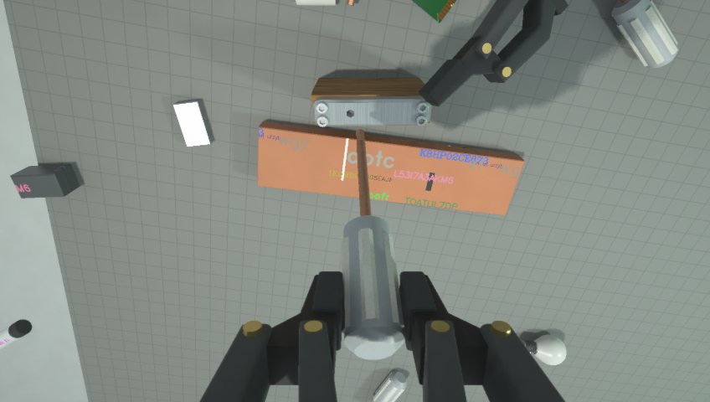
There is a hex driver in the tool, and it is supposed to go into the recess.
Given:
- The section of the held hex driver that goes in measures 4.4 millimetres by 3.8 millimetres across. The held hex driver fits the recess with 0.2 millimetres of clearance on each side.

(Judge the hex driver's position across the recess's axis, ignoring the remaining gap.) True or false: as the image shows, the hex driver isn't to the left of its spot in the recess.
True

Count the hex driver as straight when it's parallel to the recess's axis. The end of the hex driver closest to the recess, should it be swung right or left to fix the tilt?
It should be swung right.

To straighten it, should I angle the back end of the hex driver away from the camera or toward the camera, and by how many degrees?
Toward the camera, 11 degrees

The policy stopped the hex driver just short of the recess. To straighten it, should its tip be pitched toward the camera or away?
Its tip should be pitched away from the camera.

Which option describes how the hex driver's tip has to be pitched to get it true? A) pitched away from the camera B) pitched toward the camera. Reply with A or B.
A
